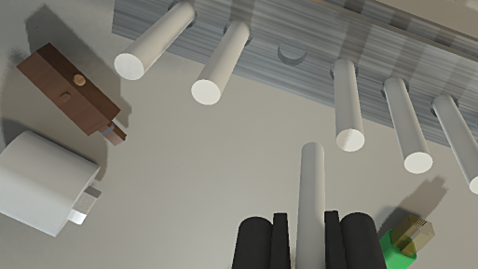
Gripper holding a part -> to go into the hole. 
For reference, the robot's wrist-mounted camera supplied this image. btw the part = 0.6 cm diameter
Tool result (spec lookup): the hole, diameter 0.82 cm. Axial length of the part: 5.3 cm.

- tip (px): [312, 150]
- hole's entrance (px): [291, 52]
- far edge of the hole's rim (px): [290, 65]
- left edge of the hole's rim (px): [277, 51]
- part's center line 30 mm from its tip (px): [311, 249]
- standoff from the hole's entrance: 17 mm
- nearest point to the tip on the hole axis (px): [286, 83]
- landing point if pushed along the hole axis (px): [314, 114]

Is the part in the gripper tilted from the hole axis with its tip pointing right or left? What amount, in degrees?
left, 1.2°

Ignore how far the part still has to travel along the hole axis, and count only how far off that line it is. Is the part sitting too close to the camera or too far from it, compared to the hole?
Too far

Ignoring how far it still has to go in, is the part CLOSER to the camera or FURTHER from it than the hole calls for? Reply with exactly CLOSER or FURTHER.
FURTHER
